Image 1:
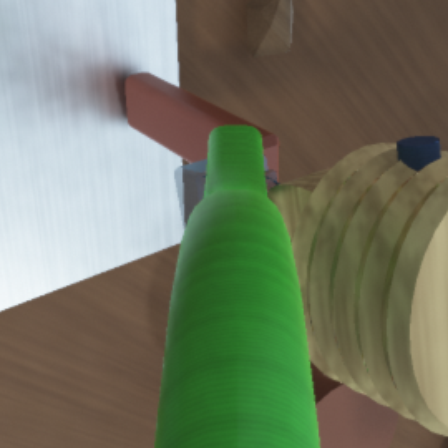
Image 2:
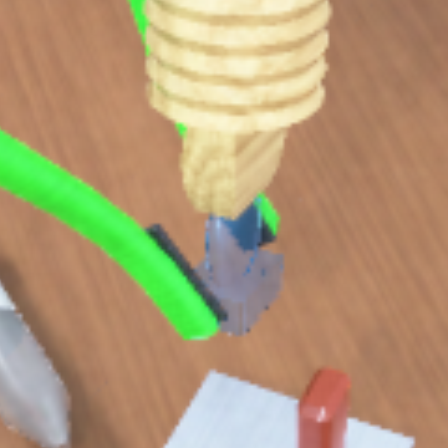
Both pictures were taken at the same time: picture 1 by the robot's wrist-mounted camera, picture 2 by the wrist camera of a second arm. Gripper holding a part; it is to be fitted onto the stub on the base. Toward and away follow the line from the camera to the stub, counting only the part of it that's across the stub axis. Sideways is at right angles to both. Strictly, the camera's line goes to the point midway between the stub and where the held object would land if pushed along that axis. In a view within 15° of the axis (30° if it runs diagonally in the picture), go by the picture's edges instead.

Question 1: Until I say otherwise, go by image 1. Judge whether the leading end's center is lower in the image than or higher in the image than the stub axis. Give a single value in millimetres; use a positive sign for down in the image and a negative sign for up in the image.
13.8

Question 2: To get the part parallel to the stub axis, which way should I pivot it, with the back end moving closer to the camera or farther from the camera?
farther

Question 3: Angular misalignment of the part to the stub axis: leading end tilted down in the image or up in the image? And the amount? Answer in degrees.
9° down

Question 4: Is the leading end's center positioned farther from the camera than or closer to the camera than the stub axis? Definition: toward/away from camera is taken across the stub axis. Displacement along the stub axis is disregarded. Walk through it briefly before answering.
Image 1: leading end at x=216, y=213, stub at x=269, y=170
Image 2: leading end at x=232, y=304, stub at x=324, y=388
Let g be the gap along the axis, d the offset away from image 1's camera, and s the offset downward in image 1
s ≈ 13.8 mm
In image 1 it looks -5.2 mm out along the axis: 0.72 g + 0.69 d - 0.04 s = -5.2
In image 2 it looks 18.1 mm out along the axis: 0.66 g - 0.66 d - 0.37 s = 18.1
Solving: g = 13.9 mm, d = -21.3 mm
So: closer

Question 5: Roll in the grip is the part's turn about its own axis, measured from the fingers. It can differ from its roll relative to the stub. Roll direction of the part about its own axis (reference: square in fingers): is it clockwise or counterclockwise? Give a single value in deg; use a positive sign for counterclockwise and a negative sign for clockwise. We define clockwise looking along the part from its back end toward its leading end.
0

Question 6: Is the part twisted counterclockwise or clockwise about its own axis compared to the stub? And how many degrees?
0°
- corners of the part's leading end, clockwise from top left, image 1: x=172, y=168, x=241, y=148, x=257, y=254, x=191, y=279
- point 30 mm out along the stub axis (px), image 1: x=360, y=220
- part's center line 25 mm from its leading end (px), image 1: x=291, y=237
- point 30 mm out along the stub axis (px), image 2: x=328, y=293
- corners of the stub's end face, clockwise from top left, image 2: x=324, y=367, x=343, y=373, x=324, y=409, x=304, y=403
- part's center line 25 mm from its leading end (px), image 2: x=234, y=199
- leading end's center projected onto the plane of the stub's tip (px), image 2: x=234, y=346
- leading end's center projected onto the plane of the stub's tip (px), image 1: x=178, y=188

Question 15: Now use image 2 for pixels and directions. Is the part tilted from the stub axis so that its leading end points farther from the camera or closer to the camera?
closer

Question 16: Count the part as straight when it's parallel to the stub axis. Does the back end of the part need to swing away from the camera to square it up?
No
